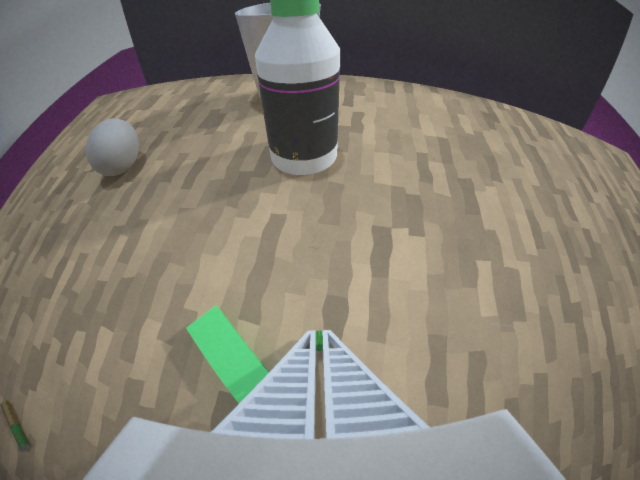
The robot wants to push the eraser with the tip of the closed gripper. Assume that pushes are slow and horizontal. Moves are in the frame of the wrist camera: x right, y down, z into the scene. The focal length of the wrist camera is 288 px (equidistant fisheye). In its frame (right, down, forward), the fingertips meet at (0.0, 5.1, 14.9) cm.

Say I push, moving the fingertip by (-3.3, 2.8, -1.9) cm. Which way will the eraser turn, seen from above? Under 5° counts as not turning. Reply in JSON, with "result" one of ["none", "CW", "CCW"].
{"result": "CW"}

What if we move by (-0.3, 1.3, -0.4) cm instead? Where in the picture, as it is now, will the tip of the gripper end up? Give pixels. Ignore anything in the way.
(314, 359)
